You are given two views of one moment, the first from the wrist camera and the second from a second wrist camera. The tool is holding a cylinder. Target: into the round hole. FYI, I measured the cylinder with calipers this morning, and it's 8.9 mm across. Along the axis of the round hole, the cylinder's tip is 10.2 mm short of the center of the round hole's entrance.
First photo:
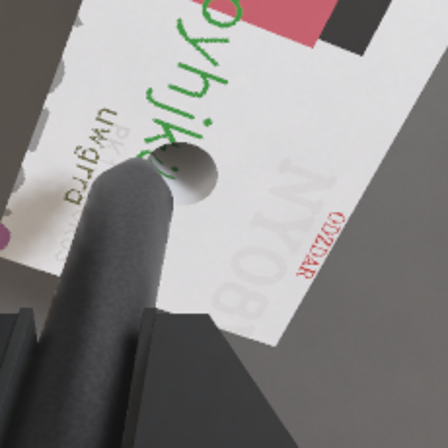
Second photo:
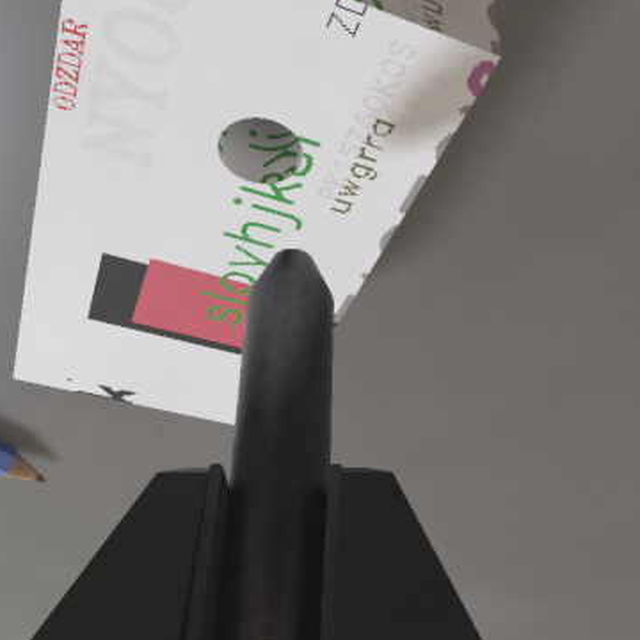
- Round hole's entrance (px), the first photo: [180, 174]
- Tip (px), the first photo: [137, 174]
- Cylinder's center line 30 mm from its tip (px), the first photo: [86, 371]
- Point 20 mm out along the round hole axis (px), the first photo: [166, 280]
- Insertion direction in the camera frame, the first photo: [0.00, -0.45, 0.89]
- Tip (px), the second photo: [293, 262]
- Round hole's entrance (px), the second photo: [260, 152]
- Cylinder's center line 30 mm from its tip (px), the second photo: [277, 524]
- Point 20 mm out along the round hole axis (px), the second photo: [240, 293]
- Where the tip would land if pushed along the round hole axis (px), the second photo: [299, 196]
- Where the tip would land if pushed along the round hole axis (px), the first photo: [147, 128]

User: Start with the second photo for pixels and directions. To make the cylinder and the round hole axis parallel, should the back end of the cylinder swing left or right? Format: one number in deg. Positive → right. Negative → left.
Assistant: -2

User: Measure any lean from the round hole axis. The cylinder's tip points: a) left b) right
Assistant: a

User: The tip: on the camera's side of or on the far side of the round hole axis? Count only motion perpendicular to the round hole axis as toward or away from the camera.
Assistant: Far side

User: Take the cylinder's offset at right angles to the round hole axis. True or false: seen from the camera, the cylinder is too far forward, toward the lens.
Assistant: False

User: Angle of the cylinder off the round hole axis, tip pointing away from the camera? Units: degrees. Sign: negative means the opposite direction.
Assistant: -1
